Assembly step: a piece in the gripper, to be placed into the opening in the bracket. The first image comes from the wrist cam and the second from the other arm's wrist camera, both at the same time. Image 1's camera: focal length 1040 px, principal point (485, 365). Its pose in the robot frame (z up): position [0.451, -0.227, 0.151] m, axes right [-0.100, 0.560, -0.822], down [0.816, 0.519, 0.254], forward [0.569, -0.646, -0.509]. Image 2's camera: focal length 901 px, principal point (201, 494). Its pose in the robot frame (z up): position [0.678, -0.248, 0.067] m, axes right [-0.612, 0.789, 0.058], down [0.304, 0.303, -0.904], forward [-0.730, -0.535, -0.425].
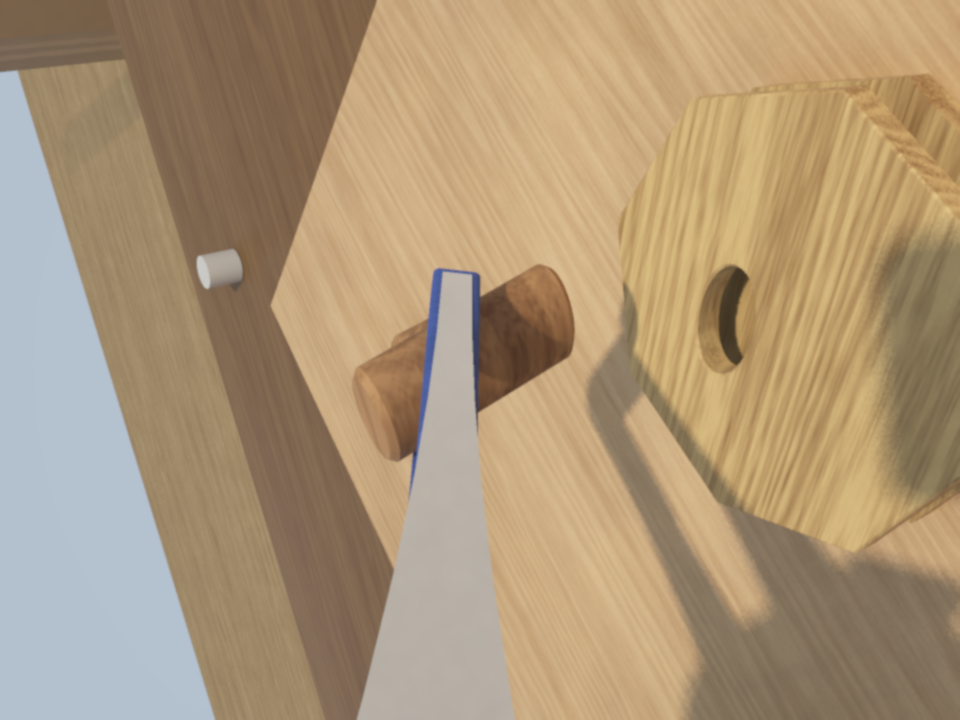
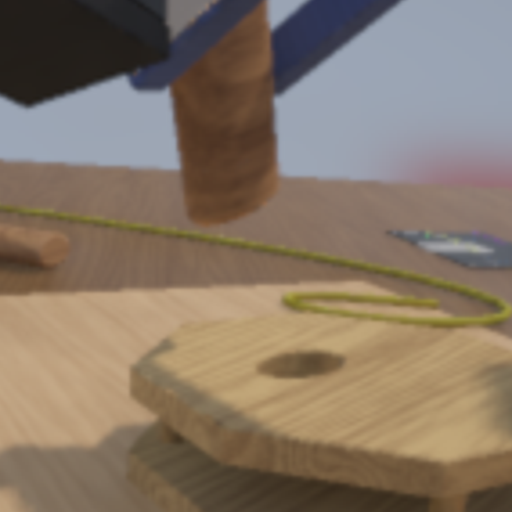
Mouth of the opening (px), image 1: (724, 321)
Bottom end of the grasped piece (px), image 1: (556, 309)
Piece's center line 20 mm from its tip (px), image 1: (462, 365)
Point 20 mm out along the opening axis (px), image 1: (639, 349)
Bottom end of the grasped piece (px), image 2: (234, 205)
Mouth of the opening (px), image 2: (300, 362)
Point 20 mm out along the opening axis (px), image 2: (313, 247)
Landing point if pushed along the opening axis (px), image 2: (224, 343)
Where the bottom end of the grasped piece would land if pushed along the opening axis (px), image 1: (661, 279)

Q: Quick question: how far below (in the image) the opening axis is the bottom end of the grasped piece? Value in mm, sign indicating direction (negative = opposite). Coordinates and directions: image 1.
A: -10.6

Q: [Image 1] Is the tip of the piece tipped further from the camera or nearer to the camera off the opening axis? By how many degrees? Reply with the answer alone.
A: Nearer, 11 degrees

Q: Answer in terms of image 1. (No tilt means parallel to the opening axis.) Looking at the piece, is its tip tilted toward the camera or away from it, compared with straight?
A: toward

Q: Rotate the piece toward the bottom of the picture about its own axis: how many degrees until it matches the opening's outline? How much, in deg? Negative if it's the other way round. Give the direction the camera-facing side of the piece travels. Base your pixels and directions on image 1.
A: -3

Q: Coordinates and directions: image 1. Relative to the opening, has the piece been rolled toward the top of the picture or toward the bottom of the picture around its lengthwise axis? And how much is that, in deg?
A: Down, 3 degrees

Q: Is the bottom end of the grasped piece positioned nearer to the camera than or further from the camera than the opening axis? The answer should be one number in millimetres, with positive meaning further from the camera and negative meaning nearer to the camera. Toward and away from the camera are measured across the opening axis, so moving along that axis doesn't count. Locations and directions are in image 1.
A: +12.6

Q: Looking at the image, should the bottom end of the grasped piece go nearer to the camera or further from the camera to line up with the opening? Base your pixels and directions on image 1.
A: Nearer

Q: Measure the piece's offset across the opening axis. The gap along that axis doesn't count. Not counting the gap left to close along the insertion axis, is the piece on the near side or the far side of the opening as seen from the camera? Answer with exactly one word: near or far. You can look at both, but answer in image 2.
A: far

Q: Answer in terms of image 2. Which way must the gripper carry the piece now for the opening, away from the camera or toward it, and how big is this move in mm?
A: Toward the camera, 8.7 mm.
